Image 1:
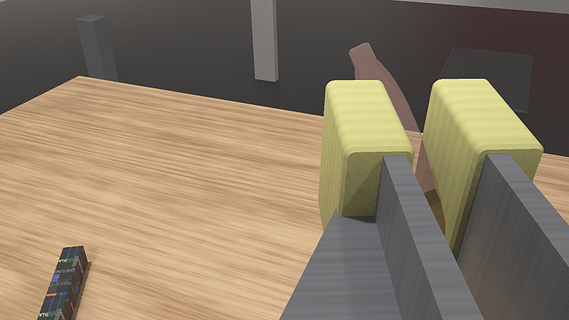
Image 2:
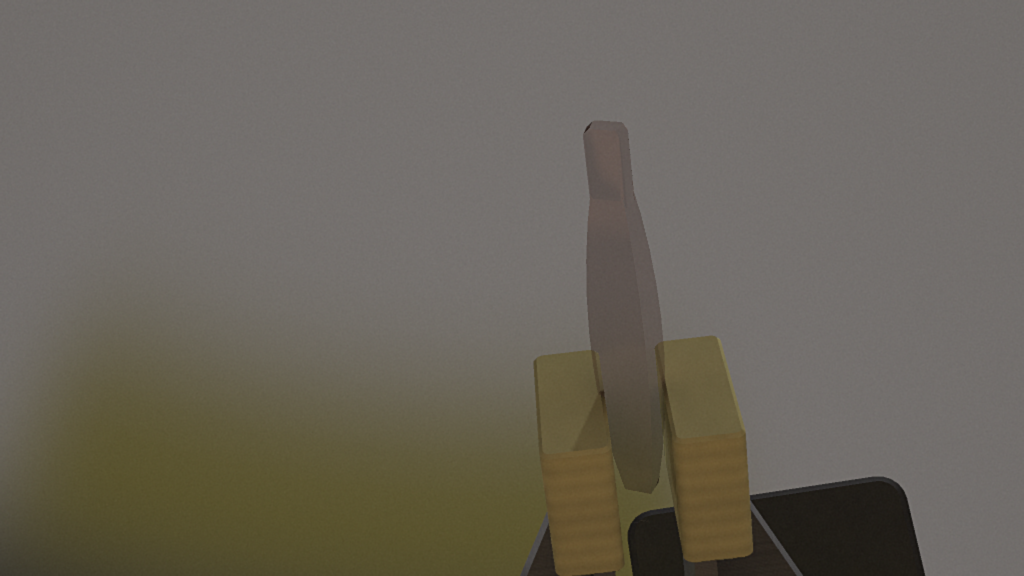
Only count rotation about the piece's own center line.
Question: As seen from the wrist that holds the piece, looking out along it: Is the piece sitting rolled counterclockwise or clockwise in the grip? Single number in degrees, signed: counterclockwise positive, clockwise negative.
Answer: 28

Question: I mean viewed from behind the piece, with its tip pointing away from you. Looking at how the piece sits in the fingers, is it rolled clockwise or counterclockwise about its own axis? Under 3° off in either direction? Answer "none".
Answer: counterclockwise

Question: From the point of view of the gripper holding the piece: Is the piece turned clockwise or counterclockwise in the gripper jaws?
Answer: counterclockwise
